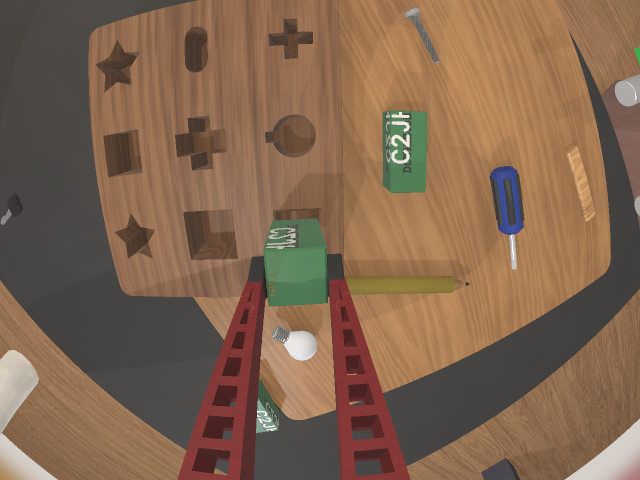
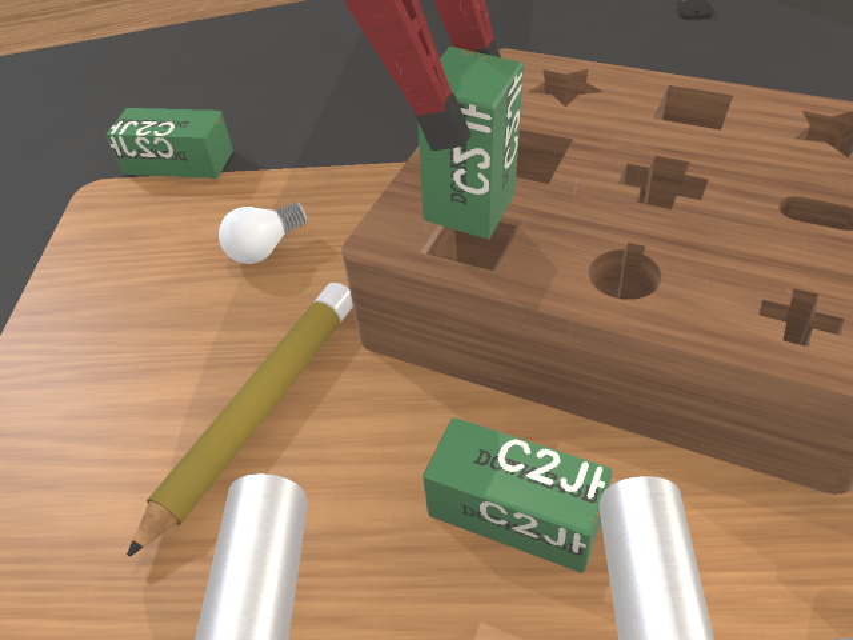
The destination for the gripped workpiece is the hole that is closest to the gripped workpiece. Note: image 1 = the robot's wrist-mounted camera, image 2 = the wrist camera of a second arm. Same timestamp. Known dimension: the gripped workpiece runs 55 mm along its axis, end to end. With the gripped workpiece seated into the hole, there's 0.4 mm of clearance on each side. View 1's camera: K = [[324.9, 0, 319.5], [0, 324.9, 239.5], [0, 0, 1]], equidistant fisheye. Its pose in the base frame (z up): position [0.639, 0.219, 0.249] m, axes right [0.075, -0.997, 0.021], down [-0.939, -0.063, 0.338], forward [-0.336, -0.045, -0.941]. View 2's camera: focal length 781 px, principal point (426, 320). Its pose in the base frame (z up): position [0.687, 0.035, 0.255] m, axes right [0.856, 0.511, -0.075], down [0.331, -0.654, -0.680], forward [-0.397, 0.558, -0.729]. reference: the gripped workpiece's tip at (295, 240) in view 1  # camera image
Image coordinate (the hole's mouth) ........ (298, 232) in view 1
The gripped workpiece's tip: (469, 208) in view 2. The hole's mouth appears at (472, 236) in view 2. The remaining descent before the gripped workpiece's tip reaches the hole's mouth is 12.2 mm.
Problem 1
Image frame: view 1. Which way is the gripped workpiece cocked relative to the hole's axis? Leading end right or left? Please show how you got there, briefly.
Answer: Leading end at (295, 240)
50 mm back along its center line: (296, 273)
If it were straight, that would be at (290, 281)
The difference has a component of 5.2 px right
At about 2.39 px/mm, that's 5.2 / 2.39 = 2.2 mm
Its tail end leans asin(2.2 / 50) = 3° that way, so its leading end points left
=> left

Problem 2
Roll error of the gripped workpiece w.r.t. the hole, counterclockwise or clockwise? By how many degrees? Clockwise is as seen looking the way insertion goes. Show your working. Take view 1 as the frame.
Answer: Across its leading end, its midline runs from (275, 241) to (316, 239)
Matched to the hole, that would run from (275, 241) to (316, 239)
So it's rolled about 0°
=> 0°

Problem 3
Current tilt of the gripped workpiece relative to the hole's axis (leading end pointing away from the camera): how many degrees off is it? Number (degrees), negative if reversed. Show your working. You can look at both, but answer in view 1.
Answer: If it were straight, the gripped workpiece would be seen about 20° from end-on
It's seen about 16° from end-on
Its tail end leans 20 - 16 = 4° toward the camera, so its leading end points away from the camera
=> +4
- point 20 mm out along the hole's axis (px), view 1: (296, 244)
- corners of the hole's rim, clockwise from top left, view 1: (275, 212), (319, 210), (320, 251), (278, 253)
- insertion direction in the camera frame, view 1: [-0.02, -0.34, 0.94]
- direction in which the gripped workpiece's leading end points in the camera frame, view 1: [-0.08, -0.27, 0.96]
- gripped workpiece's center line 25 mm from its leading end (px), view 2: (470, 153)
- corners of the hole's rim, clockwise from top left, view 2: (453, 208), (517, 223), (491, 267), (425, 250)
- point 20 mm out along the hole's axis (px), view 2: (470, 193)
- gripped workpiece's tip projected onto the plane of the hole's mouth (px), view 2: (470, 234)
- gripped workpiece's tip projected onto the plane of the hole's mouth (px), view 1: (296, 233)
